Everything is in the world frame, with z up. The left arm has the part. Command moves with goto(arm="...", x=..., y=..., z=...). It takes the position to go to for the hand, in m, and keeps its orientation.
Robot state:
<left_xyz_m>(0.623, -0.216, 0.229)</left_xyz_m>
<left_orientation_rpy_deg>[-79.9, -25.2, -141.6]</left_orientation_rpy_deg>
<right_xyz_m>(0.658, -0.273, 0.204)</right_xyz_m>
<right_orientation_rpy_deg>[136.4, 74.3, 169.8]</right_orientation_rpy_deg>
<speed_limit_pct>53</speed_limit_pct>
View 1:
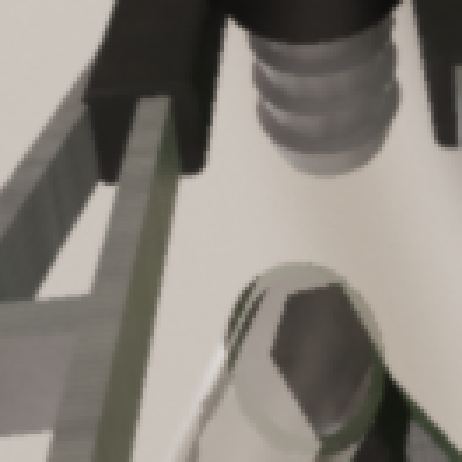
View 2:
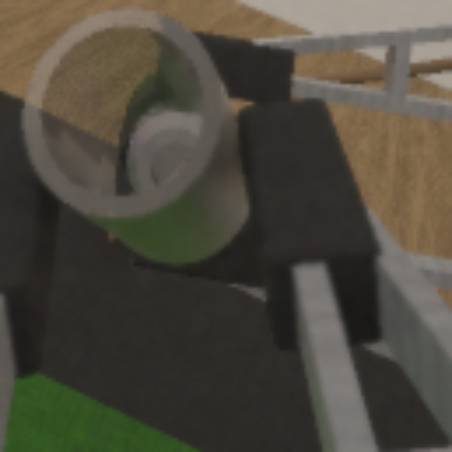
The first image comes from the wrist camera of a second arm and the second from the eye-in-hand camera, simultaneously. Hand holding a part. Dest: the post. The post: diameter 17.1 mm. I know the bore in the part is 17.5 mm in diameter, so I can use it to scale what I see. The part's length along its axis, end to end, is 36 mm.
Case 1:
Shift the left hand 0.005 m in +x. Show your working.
Now at (0.623, -0.216, 0.229)
Move by (0.005, 0.000, 0.000)
x: 0.623 + 0.005 = 0.628
y: -0.216 + 0.000 = -0.216
z: 0.229 + 0.000 = 0.229
So: goto(arm="left", x=0.628, y=-0.216, z=0.229)
